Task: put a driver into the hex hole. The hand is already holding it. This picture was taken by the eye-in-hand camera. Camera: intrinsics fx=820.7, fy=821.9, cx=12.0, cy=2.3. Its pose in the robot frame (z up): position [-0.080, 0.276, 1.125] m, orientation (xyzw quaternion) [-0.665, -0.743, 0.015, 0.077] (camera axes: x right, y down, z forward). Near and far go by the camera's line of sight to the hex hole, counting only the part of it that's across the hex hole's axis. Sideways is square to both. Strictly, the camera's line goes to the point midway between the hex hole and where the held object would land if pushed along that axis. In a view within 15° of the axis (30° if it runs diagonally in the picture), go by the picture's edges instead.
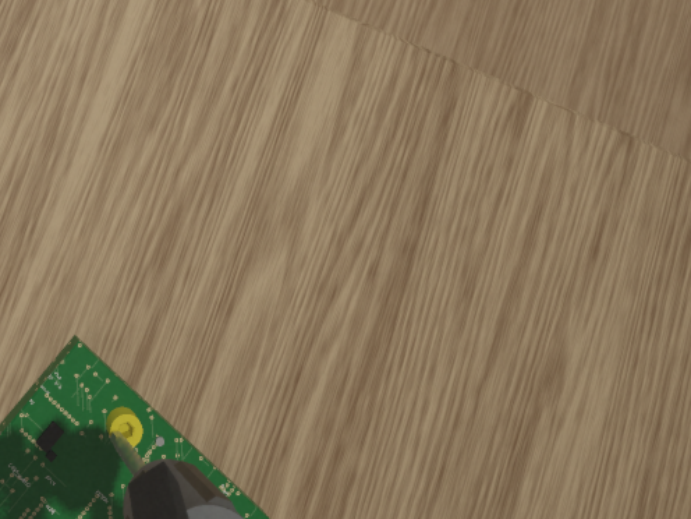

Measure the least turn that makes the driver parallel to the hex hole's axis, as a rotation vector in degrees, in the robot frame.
[-5, 10, 0]
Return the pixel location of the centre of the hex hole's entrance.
(126, 431)
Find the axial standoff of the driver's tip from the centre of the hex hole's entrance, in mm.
2.7 mm
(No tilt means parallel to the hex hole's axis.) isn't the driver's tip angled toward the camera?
no
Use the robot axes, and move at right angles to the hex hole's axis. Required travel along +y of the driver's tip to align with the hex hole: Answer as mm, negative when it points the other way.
3.9
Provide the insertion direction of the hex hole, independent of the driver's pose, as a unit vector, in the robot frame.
[0.00, 0.00, -1.00]
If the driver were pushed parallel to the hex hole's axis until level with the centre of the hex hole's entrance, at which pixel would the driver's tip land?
(115, 435)
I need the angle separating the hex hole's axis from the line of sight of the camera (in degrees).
24°
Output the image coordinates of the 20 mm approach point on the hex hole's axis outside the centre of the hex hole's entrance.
(140, 455)
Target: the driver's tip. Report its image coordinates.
(116, 438)
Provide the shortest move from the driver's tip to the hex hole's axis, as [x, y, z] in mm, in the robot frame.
[-1.5, 3.9, 0.0]
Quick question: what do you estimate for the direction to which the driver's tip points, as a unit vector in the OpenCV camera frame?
[-0.02, 0.31, 0.95]
